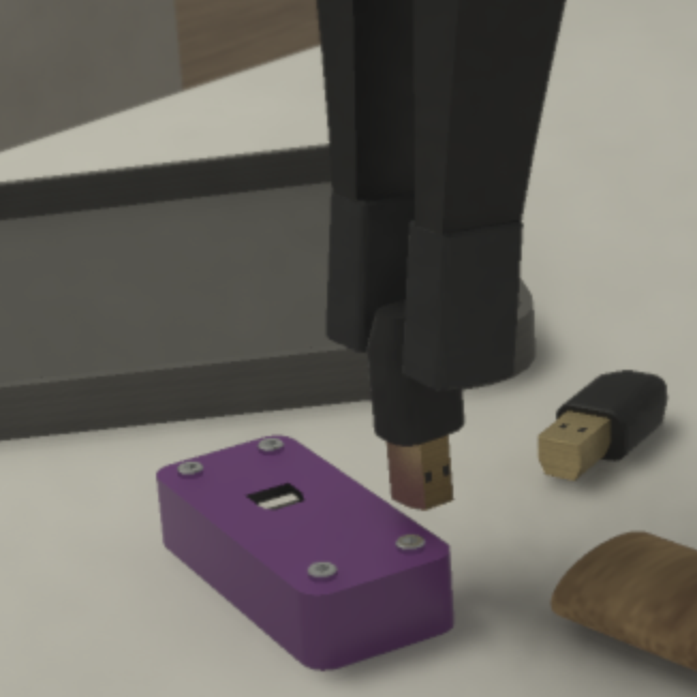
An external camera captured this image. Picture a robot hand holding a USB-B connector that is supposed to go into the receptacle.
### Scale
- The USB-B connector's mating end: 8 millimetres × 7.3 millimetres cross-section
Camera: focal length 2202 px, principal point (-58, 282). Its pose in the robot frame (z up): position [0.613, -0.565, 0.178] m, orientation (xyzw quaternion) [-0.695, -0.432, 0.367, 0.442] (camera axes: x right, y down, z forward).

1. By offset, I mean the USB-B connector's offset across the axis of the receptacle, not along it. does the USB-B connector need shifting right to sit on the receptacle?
no

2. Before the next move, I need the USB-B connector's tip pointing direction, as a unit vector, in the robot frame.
[0.05, 0.00, -1.00]

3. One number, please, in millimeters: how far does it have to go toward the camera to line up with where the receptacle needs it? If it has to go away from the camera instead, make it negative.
-8 mm

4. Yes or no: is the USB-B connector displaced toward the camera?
Yes

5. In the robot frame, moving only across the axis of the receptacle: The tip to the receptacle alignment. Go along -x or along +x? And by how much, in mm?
-x, 19 mm

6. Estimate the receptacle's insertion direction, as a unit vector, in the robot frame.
[0.00, 0.00, -1.00]

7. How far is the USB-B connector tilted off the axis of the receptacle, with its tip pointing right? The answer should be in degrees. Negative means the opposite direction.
1
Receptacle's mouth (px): (277, 497)
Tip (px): (425, 499)
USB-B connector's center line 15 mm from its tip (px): (418, 413)
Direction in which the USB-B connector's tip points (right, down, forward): [0.14, 0.94, 0.30]
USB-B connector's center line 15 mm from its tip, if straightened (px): (420, 414)
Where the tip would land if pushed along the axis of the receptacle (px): (426, 512)
